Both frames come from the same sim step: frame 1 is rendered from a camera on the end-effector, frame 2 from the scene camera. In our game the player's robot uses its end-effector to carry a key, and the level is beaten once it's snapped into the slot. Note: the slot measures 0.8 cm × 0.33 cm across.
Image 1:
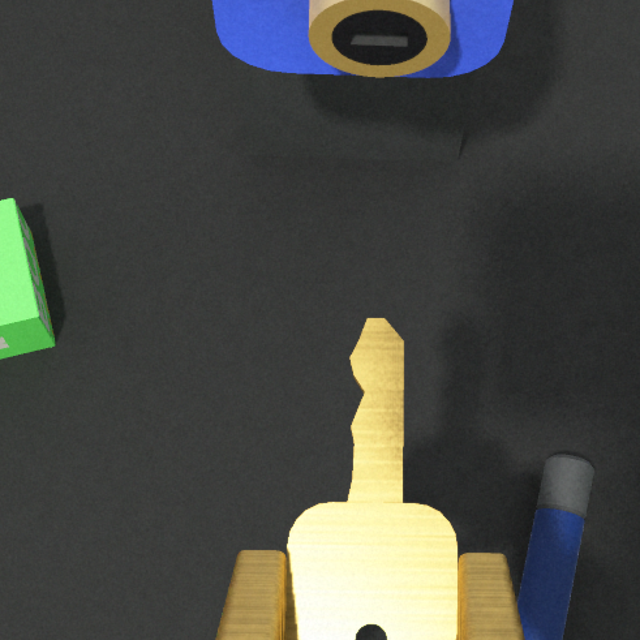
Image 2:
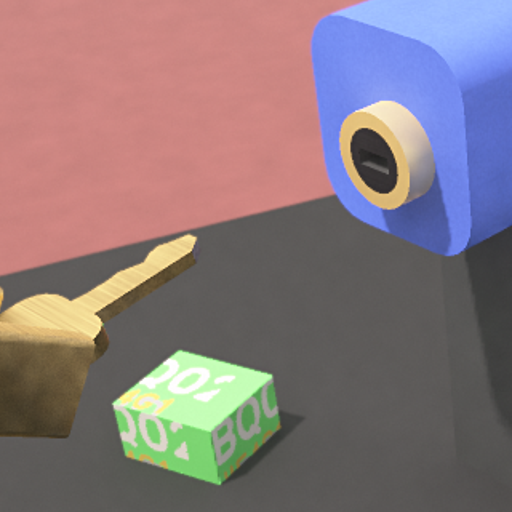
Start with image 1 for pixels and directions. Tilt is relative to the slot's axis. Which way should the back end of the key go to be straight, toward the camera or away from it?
Toward the camera, by 9°.
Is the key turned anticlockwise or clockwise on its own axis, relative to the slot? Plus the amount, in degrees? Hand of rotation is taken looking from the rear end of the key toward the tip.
anticlockwise, 2 degrees
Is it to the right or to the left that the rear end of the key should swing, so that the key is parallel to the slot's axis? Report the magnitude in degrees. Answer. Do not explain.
0 degrees
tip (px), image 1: (376, 320)
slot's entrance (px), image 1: (379, 38)
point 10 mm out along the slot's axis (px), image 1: (378, 102)
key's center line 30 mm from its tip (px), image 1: (372, 555)
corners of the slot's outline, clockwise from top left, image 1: (350, 30), (408, 32), (407, 46), (350, 44)
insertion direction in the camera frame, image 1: [0.00, -0.95, 0.30]
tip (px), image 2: (195, 242)
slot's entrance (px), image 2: (374, 161)
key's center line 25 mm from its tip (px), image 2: (75, 319)
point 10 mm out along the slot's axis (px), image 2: (334, 179)
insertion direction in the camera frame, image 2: [0.66, -0.43, 0.61]
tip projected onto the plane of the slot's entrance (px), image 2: (374, 161)
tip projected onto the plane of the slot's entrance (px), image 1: (379, 38)
